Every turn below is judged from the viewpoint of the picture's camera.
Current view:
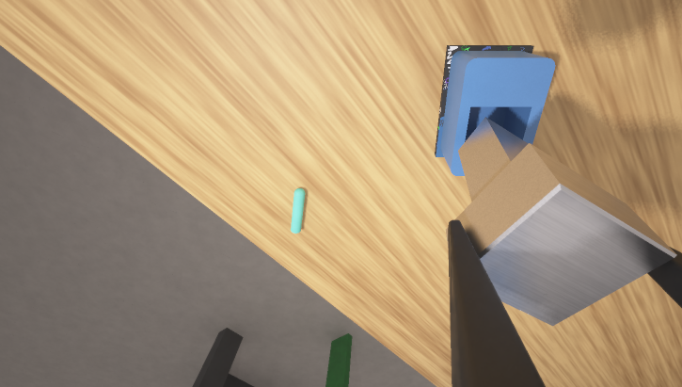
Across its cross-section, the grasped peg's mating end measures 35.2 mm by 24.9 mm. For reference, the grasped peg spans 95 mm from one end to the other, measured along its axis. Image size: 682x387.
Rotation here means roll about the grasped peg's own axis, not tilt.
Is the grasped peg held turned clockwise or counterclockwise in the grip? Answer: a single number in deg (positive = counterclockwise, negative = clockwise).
-29
